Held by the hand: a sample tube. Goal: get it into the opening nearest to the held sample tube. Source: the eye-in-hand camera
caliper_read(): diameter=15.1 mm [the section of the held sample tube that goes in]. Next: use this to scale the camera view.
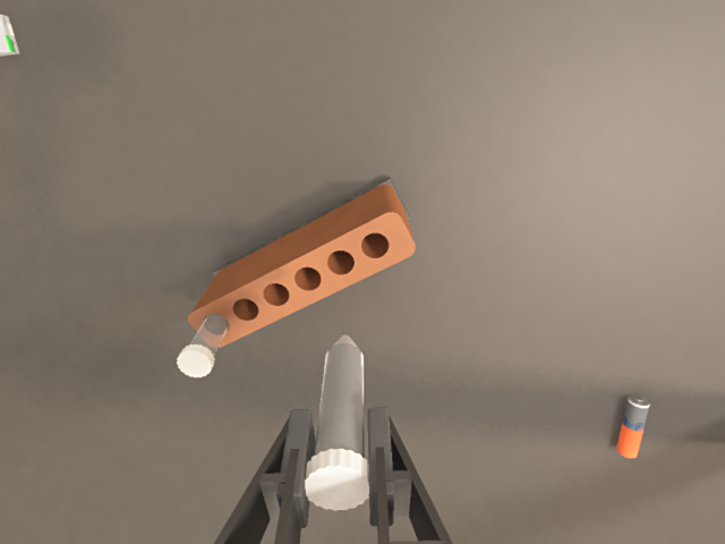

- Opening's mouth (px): (340, 262)
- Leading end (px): (345, 338)
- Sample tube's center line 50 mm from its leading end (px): (340, 430)
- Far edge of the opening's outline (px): (340, 274)
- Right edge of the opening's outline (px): (354, 263)
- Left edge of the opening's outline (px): (327, 261)
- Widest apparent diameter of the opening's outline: 27 px
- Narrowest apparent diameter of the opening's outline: 24 px
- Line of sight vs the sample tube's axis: 36°
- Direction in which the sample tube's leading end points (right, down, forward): [0.00, -0.45, 0.89]
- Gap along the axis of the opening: 75 mm
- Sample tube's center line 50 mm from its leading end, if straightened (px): (340, 430)
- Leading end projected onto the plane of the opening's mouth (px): (349, 263)
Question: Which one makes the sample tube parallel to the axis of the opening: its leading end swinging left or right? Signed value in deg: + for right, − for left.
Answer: 0
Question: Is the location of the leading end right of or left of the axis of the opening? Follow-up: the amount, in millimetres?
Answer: Right, 5 mm
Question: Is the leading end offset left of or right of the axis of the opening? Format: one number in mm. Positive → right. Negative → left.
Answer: 5
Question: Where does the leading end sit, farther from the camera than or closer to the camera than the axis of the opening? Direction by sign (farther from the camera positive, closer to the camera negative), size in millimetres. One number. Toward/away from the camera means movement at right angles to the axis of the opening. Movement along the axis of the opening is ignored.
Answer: 0
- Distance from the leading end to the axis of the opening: 5 mm
